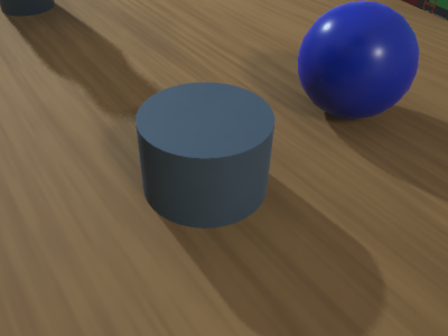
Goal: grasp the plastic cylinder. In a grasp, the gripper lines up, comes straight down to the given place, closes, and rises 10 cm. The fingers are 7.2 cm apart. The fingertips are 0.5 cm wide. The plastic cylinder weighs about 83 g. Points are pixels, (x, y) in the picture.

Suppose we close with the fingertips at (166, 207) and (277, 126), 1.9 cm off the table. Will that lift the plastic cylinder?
Yes.
